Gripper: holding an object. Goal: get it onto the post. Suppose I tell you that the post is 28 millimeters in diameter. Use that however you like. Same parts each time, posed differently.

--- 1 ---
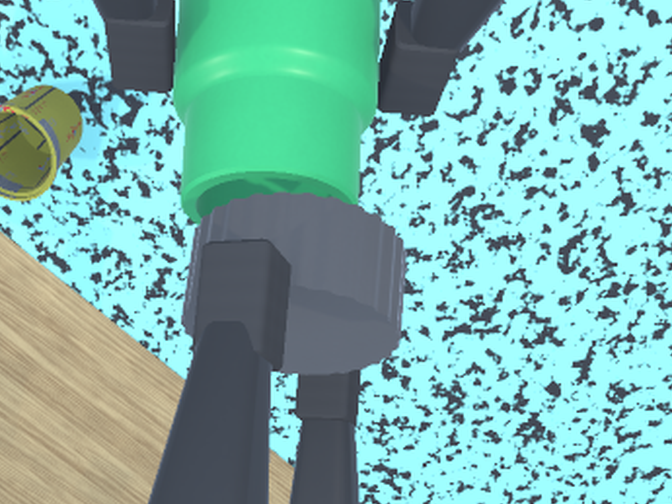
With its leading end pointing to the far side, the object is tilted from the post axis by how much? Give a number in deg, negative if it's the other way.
8
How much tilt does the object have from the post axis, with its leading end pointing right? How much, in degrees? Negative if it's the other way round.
3
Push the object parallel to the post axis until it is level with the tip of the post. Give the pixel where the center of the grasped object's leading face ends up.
(300, 206)
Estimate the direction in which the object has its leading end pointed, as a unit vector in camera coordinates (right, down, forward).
[0.12, -0.95, 0.27]
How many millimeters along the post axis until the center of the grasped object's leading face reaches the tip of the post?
7.4 mm

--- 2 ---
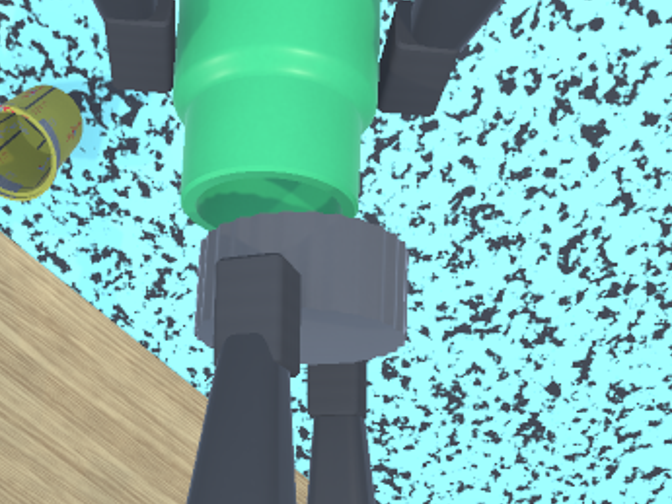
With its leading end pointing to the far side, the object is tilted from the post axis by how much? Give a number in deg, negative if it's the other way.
0
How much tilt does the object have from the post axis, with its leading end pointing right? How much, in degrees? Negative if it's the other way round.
0
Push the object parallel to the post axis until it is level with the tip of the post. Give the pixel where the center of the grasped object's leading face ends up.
(305, 215)
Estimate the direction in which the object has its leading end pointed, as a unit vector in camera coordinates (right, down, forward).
[0.06, -0.99, 0.14]
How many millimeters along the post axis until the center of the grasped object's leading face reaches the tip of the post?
6.5 mm

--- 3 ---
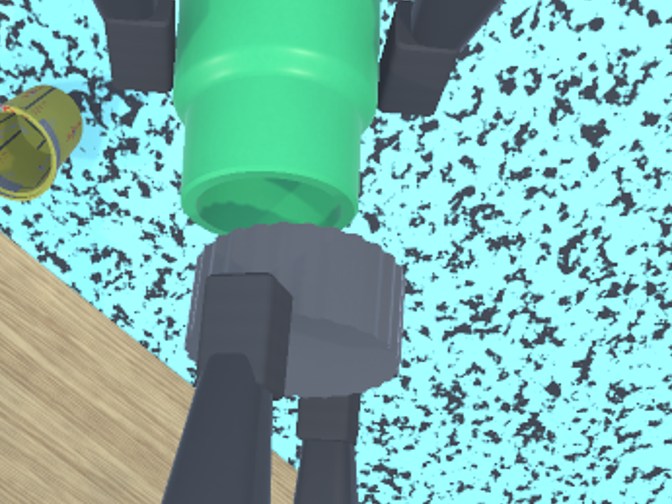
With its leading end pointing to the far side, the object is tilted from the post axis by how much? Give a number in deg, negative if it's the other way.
8
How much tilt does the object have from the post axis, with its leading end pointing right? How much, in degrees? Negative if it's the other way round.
3
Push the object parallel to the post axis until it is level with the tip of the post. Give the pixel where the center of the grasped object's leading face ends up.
(302, 213)
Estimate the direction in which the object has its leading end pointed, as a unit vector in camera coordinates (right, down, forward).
[0.11, -0.95, 0.28]
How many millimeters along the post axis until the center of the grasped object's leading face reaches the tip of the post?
10.6 mm

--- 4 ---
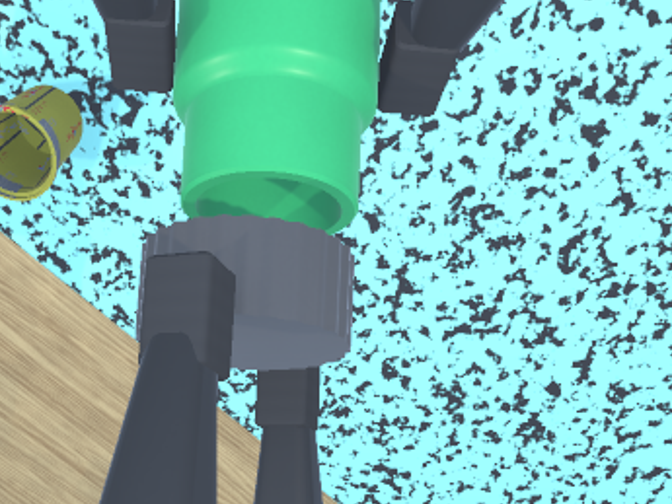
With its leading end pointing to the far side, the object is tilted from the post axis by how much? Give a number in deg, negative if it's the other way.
0
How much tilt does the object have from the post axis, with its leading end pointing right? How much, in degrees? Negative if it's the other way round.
0
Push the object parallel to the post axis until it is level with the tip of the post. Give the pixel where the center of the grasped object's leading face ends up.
(251, 205)
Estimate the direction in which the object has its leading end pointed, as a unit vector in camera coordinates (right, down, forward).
[0.06, -0.99, 0.14]
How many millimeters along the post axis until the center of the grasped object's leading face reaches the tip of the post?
8.6 mm

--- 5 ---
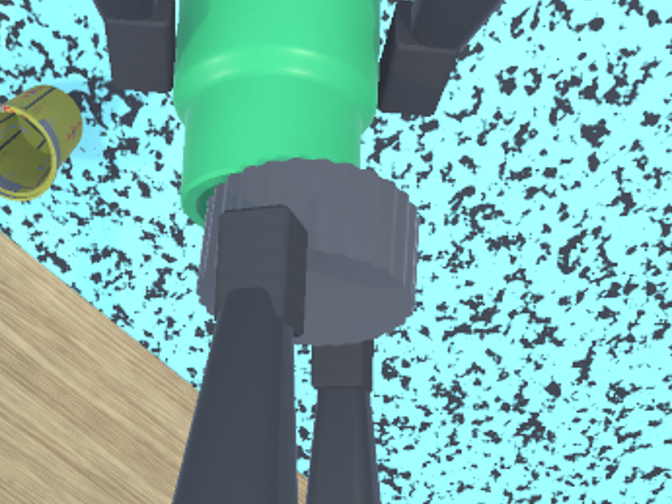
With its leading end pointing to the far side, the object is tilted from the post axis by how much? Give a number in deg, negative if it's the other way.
8
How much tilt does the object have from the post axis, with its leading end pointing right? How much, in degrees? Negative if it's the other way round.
2
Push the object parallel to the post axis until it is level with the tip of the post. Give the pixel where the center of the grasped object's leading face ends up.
(312, 207)
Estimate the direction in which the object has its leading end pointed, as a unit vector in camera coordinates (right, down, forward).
[0.11, -0.96, 0.27]
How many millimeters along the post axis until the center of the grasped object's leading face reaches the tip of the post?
2.4 mm

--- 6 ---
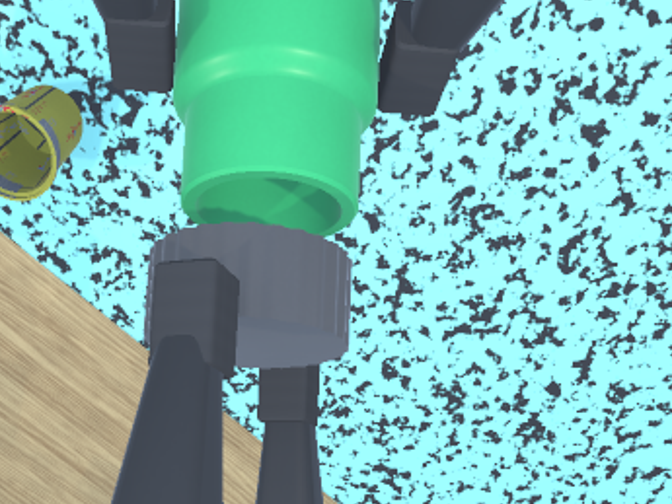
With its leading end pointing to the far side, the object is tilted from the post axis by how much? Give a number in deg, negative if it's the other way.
0
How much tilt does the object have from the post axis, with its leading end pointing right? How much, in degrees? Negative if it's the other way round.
0
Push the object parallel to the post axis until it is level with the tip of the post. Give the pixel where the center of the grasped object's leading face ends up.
(253, 220)
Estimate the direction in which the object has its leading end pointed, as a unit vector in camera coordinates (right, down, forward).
[0.05, -0.99, 0.14]
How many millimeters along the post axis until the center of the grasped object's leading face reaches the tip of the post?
7.0 mm

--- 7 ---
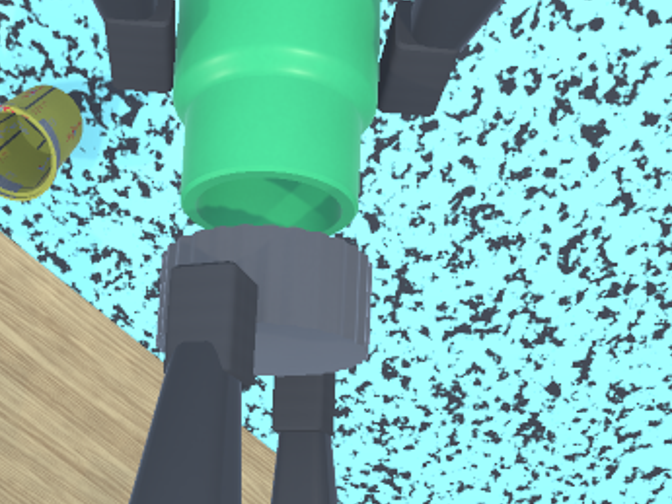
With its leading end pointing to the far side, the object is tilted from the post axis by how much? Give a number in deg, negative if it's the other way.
0
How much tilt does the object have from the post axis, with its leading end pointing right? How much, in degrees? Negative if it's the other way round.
0
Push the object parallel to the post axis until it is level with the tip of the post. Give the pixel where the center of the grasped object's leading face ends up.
(269, 211)
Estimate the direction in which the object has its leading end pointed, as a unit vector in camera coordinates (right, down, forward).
[0.06, -0.99, 0.14]
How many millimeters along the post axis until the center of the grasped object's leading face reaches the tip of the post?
9.1 mm

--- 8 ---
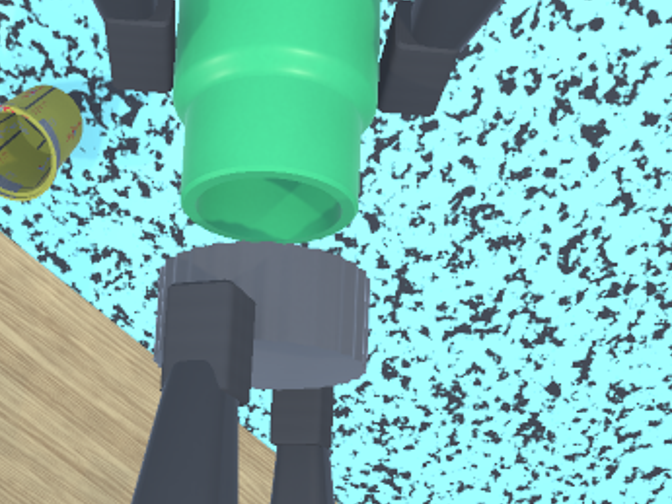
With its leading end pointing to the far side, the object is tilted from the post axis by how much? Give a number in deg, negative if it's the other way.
0
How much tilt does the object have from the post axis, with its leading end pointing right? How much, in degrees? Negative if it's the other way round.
0
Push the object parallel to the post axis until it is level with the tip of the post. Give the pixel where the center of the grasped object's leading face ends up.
(268, 211)
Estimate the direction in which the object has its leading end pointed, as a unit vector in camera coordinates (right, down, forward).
[0.06, -0.99, 0.14]
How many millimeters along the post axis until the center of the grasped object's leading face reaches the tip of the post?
11.4 mm
